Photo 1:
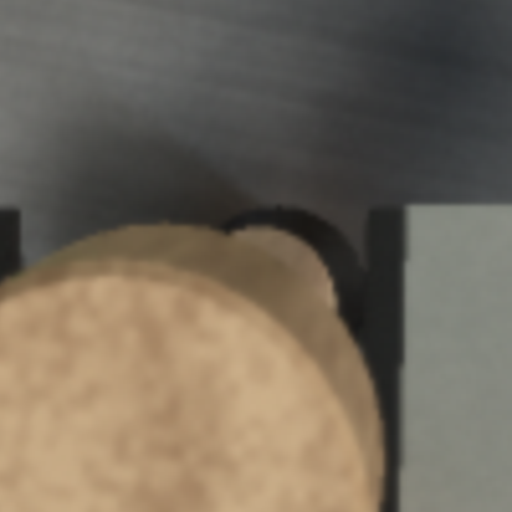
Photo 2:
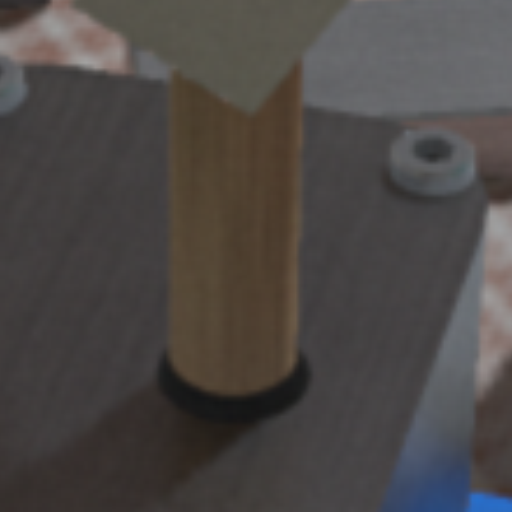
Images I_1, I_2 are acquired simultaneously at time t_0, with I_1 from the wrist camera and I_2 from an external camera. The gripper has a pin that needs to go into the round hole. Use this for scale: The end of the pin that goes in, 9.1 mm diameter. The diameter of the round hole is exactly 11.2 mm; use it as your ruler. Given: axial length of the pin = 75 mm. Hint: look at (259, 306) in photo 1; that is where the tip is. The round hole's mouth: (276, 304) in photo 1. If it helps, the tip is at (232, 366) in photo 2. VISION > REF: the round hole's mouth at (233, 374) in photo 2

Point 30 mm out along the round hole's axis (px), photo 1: (238, 366)
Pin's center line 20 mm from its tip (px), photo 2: (235, 139)
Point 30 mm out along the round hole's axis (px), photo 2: (237, 28)
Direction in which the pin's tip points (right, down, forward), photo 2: [-0.03, 0.73, 0.68]
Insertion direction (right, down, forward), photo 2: [-0.03, 0.73, 0.68]
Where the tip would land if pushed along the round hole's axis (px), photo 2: (232, 382)
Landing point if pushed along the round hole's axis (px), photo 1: (261, 304)
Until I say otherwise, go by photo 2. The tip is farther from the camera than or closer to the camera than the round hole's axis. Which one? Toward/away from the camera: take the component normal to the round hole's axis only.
Closer
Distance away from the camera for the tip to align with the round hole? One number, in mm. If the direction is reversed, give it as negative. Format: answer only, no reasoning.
0.9
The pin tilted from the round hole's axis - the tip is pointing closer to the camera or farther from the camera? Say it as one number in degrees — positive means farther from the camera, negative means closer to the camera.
0
